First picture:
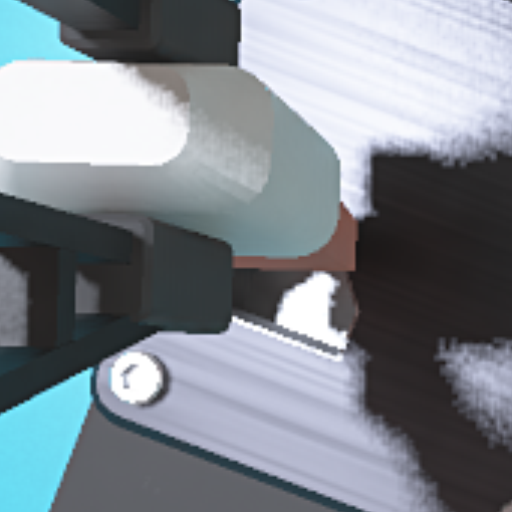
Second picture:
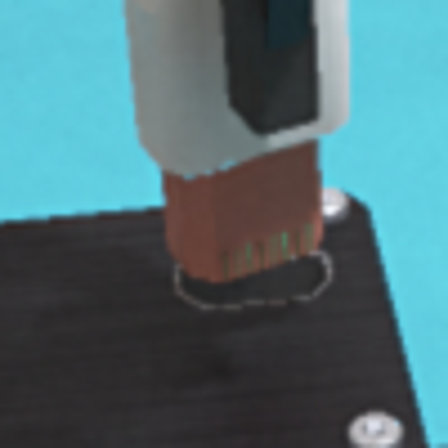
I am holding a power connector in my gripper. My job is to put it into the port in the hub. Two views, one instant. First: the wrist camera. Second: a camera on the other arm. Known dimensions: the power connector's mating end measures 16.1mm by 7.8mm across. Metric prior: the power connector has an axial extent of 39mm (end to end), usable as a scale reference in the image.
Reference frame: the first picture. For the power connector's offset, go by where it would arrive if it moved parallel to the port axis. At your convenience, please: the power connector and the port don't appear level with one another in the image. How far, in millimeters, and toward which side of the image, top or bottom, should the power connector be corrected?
Toward the bottom, 5.5 mm

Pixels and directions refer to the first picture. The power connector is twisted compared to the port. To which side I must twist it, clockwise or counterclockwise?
Clockwise

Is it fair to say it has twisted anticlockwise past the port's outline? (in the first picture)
Yes

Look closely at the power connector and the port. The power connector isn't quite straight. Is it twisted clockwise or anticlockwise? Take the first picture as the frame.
anticlockwise

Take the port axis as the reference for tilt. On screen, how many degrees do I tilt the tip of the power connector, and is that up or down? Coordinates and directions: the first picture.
5°, up

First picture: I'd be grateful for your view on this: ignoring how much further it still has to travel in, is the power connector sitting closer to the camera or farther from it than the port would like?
closer
